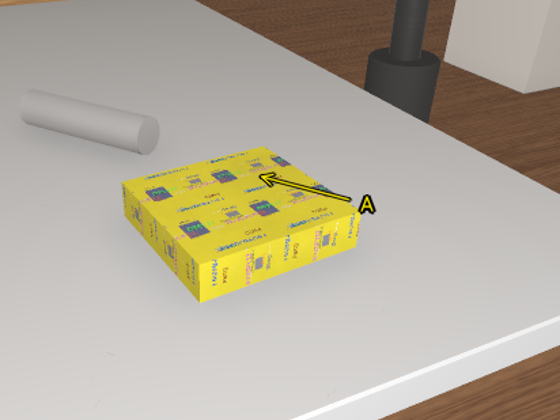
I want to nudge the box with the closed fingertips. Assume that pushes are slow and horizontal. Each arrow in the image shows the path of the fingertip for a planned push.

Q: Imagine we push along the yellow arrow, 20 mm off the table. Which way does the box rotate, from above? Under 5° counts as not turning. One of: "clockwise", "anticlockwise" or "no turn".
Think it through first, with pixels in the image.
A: The push goes from (349, 199) to (261, 176).
In the image, it goes mostly left.
The center of mass is at (236, 213).
The push's line passes above the center of mass.
Pushing left, above the center of mass, turns it counterclockwise.
Answer: anticlockwise
